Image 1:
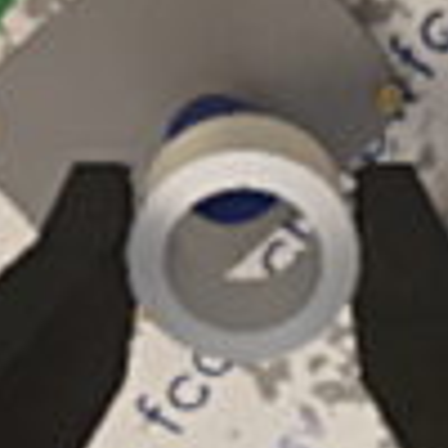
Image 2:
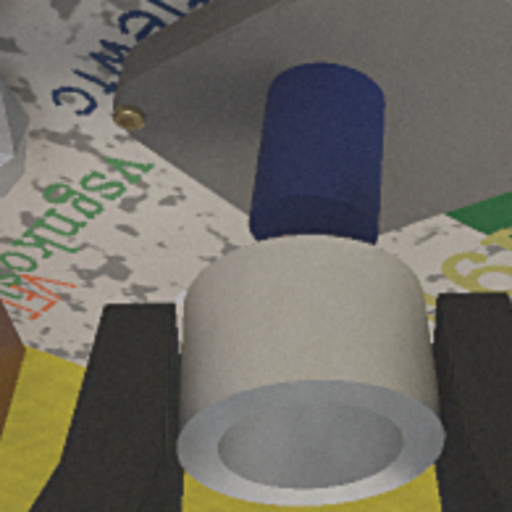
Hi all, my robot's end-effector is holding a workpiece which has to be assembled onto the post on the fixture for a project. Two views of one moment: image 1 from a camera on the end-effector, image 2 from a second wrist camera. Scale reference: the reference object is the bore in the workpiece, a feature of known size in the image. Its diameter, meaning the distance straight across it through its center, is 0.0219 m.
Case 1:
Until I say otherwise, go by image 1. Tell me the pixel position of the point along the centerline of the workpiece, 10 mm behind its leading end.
(243, 238)

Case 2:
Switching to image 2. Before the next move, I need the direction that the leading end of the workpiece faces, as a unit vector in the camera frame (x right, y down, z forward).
[-0.03, -0.66, 0.75]

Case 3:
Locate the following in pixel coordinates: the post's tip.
(313, 230)

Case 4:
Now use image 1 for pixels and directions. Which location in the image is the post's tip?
(231, 170)

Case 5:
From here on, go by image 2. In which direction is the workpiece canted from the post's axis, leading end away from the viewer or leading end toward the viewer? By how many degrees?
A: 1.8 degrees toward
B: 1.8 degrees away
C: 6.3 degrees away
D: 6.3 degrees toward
C

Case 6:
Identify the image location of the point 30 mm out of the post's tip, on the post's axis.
(291, 446)

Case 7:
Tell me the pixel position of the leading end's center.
(304, 305)

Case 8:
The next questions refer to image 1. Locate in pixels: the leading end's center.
(243, 213)

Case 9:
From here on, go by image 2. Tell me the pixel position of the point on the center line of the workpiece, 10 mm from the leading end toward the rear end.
(307, 377)

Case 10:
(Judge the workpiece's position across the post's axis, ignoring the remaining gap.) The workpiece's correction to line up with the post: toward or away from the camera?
Away

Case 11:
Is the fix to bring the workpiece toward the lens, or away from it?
Away from the lens, 3.8 mm.

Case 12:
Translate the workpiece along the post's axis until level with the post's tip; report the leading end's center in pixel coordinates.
(312, 216)

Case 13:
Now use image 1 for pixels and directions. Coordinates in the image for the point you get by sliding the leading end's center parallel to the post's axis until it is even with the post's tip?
(232, 193)

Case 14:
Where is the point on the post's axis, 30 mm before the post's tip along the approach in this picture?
(259, 217)

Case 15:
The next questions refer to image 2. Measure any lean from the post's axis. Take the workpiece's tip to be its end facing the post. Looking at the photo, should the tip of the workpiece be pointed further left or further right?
It should be pointed further right.

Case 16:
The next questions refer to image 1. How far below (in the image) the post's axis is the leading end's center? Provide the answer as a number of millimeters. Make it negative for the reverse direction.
3.8

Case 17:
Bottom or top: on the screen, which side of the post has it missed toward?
bottom
